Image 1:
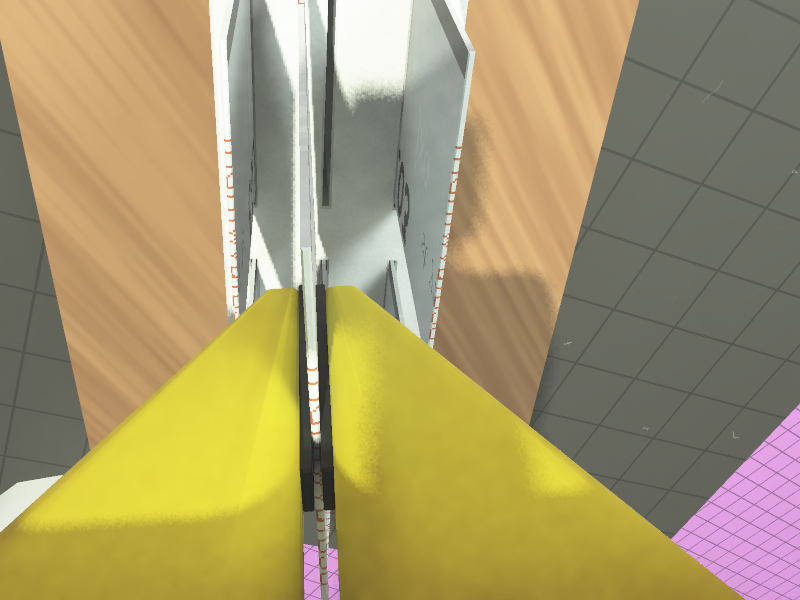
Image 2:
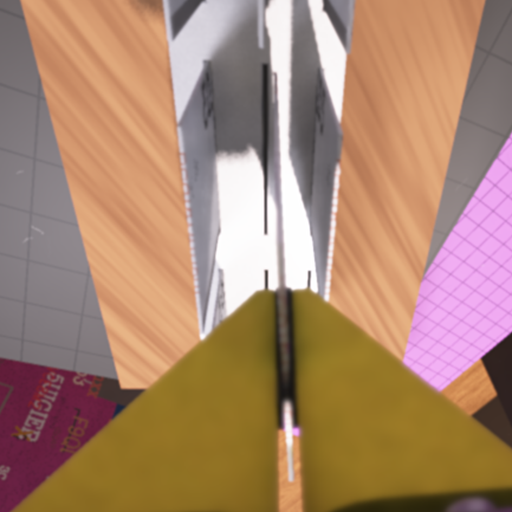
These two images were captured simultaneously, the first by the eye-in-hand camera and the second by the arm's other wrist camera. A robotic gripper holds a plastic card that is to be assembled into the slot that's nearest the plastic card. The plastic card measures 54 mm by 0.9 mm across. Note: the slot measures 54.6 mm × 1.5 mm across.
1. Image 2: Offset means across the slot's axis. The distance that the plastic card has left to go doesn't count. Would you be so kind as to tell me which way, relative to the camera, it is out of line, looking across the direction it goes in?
Toward the camera
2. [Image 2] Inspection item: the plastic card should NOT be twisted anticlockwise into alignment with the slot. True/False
True
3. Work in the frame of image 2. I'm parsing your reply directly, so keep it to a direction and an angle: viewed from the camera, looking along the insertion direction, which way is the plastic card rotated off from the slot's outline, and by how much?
counterclockwise 3°
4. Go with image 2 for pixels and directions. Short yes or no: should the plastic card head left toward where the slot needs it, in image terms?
Yes
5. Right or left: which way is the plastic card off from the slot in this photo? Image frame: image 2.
It's off to the right.
